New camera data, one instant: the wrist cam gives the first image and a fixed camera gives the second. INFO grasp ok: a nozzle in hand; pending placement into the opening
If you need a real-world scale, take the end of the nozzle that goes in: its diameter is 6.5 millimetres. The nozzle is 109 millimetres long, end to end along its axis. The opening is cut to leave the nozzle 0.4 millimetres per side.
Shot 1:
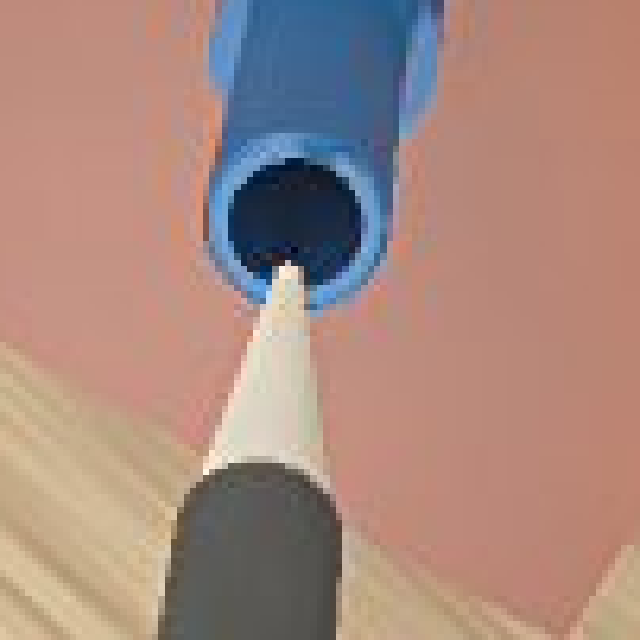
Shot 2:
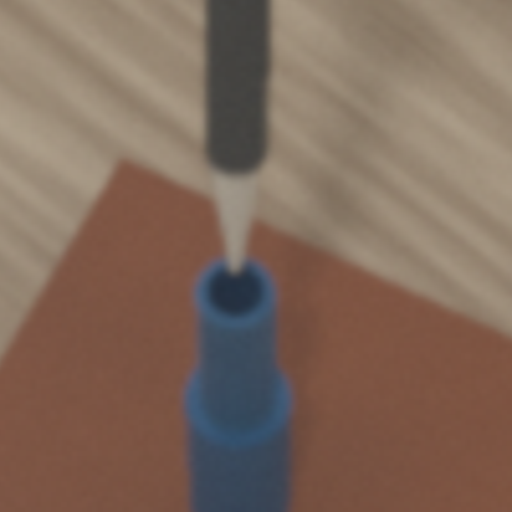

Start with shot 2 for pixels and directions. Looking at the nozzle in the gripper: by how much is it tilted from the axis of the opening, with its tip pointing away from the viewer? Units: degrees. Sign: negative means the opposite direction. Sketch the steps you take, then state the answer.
Tip at [235, 266]
50 mm back along its center line: [237, 77]
If it were straight, that would be at [230, 69]
The difference has a component of 7.9 px toward the viewer
At about 7.73 px/mm, that's 7.9 / 7.73 = 1.0 mm
Its rear end leans asin(1.0 / 50) = 1° that way, so its tip points away from the viewer
Answer: 1
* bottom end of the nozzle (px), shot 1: [288, 275]
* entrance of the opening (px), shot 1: [295, 224]
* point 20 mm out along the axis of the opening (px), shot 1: [273, 358]
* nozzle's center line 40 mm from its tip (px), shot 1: [249, 612]
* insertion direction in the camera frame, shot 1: [0.07, -0.30, 0.95]
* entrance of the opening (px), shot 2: [235, 290]
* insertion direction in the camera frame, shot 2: [0.05, 0.55, 0.83]
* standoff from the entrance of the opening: 7.2 mm
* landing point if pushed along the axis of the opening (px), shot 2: [235, 292]
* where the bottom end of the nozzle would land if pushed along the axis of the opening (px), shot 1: [296, 229]
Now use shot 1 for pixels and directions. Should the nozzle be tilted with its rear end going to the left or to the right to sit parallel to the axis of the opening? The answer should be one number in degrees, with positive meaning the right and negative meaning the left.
-1
